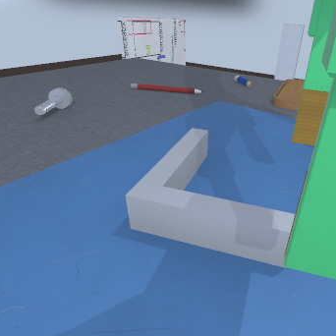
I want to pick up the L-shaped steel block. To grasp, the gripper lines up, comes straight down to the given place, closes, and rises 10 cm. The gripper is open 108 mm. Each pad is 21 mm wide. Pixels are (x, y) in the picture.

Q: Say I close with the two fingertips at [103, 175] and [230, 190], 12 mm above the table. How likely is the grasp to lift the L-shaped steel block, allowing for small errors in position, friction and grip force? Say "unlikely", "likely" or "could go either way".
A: likely
